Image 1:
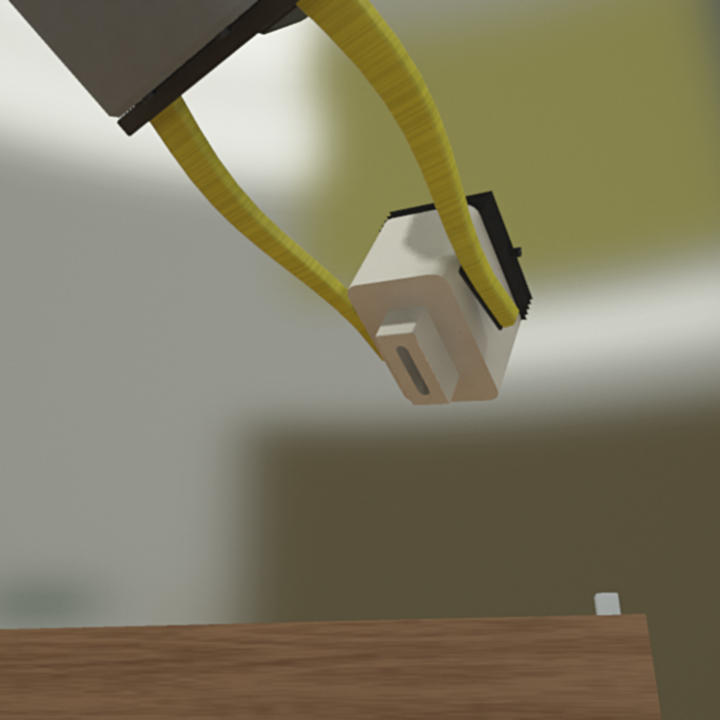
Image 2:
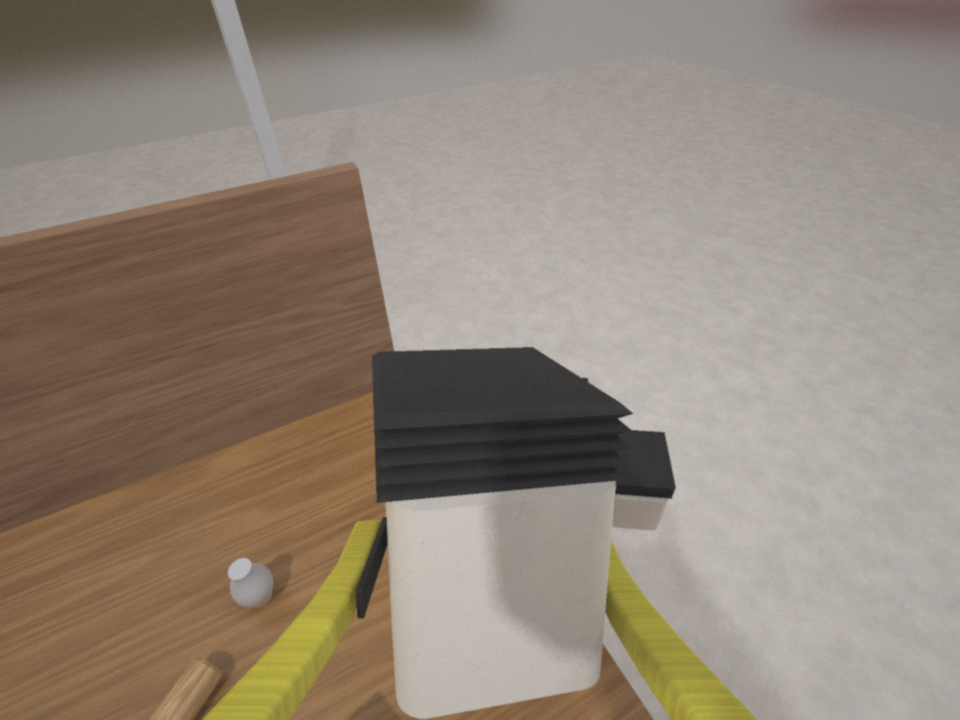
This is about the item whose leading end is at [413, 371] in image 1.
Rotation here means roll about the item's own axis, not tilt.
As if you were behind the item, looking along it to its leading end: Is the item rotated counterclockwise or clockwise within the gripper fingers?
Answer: Counterclockwise
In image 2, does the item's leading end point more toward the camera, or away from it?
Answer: Away
